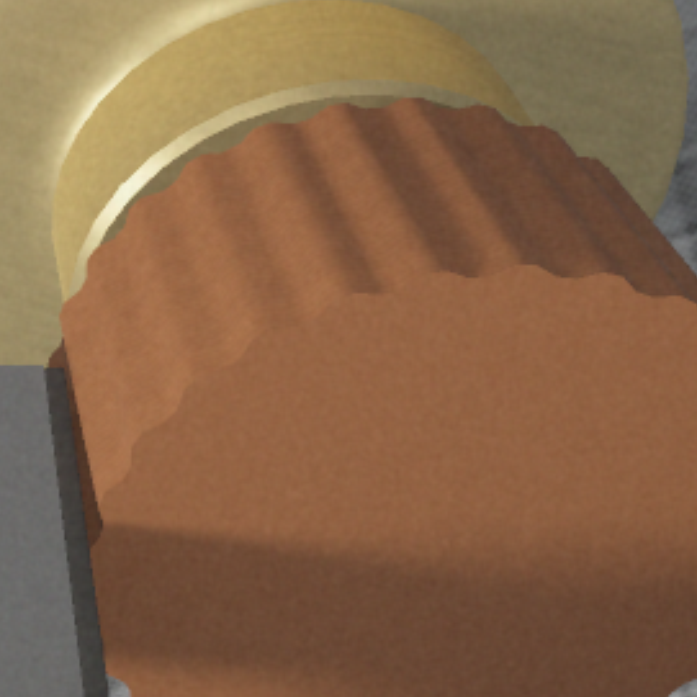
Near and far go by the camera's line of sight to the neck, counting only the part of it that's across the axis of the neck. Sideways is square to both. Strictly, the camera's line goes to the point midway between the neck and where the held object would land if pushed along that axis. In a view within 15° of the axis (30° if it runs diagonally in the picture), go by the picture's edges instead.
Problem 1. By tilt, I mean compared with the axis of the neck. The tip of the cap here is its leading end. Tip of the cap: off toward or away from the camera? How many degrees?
Away, 3°

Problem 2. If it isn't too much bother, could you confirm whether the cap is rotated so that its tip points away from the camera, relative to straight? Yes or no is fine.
Yes

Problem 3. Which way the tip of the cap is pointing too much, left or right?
It points too much to the left.

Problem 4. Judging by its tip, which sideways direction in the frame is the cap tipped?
Left
